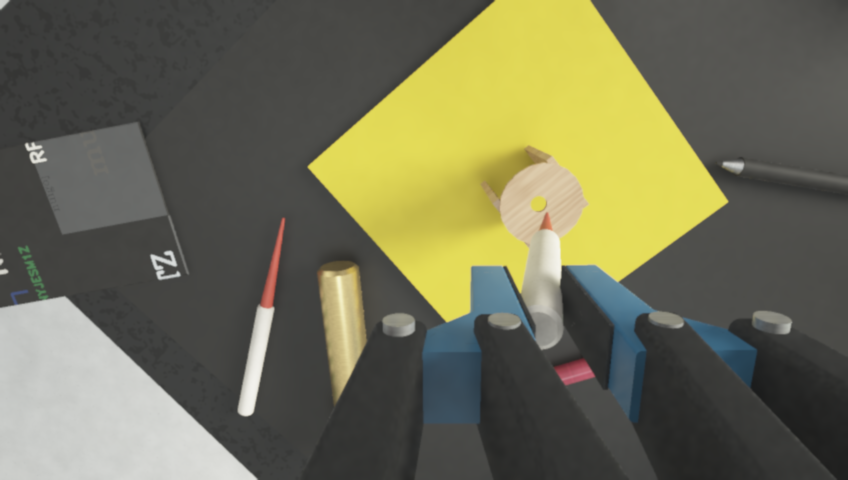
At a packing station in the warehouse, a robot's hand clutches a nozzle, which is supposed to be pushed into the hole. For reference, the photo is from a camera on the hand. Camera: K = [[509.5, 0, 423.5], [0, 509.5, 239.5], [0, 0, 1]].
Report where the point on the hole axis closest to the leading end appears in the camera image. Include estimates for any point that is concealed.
(542, 207)

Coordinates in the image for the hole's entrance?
(538, 204)

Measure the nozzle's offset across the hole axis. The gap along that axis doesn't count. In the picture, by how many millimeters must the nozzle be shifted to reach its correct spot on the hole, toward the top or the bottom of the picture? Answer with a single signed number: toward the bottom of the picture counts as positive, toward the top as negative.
-2 mm

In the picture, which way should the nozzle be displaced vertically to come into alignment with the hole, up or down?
Up

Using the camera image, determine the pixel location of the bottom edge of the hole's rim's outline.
(538, 212)

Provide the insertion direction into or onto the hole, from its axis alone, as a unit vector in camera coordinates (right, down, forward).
[0.00, -0.27, 0.96]

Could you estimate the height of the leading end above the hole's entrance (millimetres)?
7

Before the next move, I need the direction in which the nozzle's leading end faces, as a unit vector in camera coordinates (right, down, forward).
[0.24, -0.22, 0.94]

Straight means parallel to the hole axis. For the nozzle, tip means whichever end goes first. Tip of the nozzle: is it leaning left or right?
Right.

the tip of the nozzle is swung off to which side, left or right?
right

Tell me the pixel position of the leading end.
(547, 213)

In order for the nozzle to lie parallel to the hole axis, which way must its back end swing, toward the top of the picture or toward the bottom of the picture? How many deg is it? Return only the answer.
2 deg down

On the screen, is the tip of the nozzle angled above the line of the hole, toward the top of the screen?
No

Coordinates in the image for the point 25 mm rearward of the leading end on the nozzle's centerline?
(546, 225)

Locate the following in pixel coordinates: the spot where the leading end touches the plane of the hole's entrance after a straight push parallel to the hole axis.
(543, 209)
